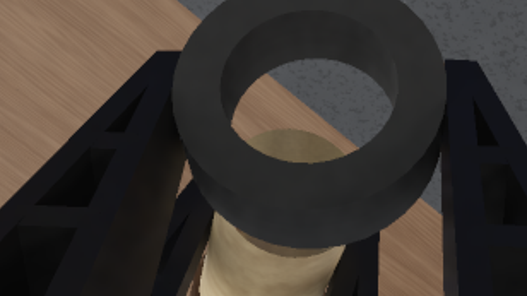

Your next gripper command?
Tilt the grasped collar's rear end 12 deg right and 5 deg away from the camera, pivoting on its leading end. Then guide it straight on.

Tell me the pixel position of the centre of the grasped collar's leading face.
(313, 128)

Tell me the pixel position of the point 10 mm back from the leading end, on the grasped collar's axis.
(310, 94)

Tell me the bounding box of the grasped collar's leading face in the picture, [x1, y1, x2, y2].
[185, 23, 441, 249]

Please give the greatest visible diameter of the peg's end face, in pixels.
142 px

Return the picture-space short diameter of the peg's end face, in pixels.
127 px

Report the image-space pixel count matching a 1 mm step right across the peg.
6.1

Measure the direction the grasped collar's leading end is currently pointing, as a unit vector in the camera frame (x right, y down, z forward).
[0.04, 0.57, 0.82]

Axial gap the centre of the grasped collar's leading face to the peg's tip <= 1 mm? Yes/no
no

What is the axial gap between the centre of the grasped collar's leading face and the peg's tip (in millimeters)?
20.9 mm

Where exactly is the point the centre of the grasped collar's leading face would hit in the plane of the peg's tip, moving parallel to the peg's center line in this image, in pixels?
(292, 192)
